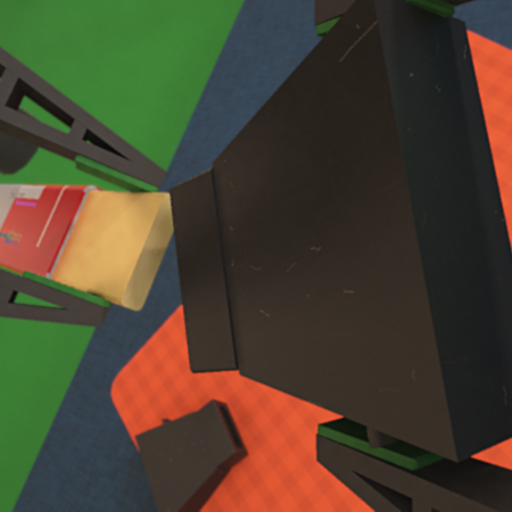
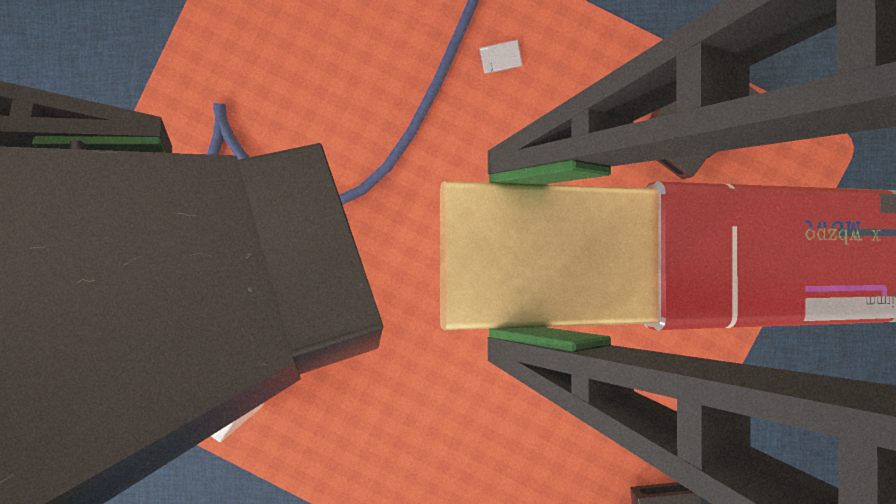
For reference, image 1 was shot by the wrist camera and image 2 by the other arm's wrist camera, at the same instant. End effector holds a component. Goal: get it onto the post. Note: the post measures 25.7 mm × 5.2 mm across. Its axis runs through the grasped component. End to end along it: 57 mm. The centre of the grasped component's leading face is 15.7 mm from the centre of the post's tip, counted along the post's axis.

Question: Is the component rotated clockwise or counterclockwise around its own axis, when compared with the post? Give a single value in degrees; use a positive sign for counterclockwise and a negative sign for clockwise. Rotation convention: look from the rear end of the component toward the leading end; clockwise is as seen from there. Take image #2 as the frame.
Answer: 23
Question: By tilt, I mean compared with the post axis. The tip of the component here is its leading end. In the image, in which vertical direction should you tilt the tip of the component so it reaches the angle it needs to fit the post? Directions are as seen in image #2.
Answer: Down
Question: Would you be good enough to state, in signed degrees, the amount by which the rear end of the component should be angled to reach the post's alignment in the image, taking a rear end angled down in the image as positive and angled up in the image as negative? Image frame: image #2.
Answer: -15°
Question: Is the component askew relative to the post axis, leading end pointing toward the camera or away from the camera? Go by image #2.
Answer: Away
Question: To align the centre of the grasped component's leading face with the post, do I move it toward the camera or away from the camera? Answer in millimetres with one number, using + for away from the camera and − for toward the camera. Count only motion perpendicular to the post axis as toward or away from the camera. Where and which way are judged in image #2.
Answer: -5.6
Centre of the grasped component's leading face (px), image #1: (211, 276)
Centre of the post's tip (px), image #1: (153, 251)
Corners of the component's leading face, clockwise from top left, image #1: (167, 187), (230, 190), (252, 362), (189, 374)
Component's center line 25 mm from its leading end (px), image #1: (297, 253)
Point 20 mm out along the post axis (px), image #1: (204, 260)
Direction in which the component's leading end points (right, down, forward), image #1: [-0.65, 0.22, 0.73]
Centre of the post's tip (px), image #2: (443, 255)
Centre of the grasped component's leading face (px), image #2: (350, 246)
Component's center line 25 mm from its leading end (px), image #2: (202, 285)
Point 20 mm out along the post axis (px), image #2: (326, 255)
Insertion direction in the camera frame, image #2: [0.97, 0.00, 0.23]
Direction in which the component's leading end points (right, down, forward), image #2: [0.92, -0.26, 0.29]
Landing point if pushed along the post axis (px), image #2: (436, 246)
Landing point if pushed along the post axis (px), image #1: (171, 267)
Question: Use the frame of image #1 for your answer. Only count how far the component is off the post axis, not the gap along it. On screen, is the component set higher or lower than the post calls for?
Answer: lower
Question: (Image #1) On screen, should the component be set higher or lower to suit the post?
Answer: higher
